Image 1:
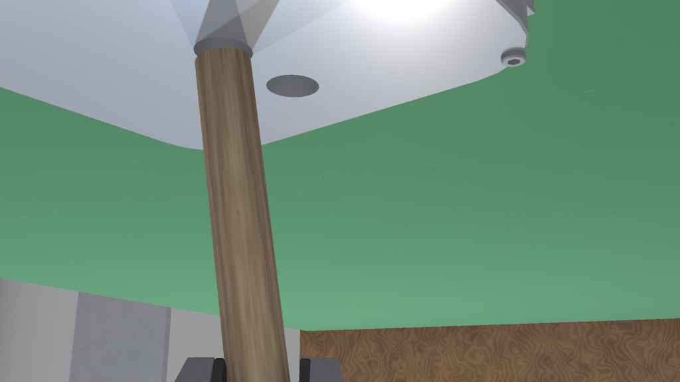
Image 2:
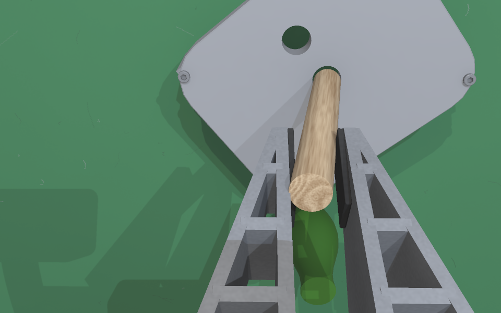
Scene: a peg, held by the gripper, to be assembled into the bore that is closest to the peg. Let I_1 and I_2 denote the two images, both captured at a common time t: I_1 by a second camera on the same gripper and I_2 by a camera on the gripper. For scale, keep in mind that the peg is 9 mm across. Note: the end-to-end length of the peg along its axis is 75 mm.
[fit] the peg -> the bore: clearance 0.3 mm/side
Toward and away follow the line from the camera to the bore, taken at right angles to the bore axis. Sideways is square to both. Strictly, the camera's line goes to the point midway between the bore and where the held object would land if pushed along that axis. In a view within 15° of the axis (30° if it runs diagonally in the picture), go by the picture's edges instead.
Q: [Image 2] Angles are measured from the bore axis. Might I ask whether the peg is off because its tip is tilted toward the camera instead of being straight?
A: No
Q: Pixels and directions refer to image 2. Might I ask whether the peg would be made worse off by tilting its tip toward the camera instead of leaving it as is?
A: No
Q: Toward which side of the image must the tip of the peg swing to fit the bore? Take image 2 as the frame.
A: Left
